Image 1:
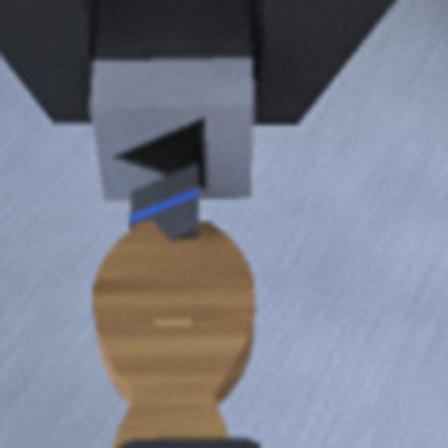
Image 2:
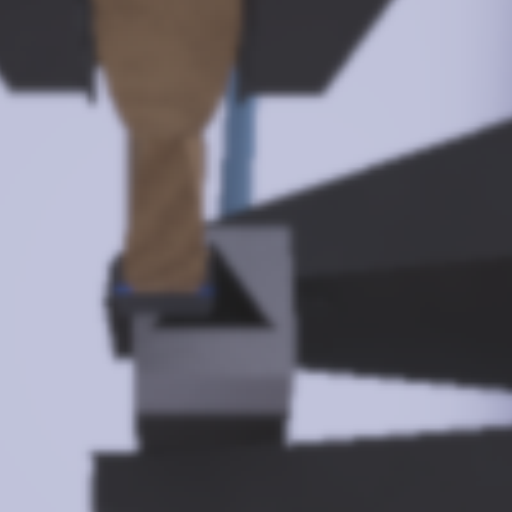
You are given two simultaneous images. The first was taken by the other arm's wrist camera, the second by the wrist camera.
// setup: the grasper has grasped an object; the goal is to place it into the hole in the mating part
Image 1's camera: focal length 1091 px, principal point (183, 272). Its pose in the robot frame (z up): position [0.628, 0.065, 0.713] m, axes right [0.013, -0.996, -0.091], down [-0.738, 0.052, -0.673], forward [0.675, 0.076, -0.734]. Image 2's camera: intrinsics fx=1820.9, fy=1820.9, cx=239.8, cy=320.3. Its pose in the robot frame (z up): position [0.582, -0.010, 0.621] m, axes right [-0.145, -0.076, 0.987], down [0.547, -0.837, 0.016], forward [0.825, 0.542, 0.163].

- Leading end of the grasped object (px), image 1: (175, 189)
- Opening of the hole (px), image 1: (174, 155)
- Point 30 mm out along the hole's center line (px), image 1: (171, 436)
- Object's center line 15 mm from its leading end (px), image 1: (174, 315)
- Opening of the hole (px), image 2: (213, 298)
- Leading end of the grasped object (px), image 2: (164, 292)
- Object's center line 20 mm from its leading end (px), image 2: (165, 141)
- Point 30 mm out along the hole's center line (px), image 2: (222, 58)
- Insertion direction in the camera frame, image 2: [-0.03, 0.55, 0.84]
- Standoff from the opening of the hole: 1 mm
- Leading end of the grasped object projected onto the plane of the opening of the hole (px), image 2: (164, 297)
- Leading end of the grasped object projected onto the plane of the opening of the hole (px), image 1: (175, 183)
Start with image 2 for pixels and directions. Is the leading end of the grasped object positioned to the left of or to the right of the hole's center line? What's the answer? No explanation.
Left
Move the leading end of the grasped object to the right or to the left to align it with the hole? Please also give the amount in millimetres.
4 mm right
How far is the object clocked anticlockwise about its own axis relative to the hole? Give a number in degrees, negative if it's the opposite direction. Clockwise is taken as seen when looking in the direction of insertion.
0
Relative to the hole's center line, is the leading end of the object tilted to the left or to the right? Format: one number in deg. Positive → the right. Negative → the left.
0
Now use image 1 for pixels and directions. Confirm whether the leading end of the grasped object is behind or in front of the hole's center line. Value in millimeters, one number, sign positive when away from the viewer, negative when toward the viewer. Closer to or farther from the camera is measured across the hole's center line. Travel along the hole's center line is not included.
4
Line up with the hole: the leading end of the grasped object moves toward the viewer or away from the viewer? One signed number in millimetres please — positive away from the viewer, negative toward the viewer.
-4
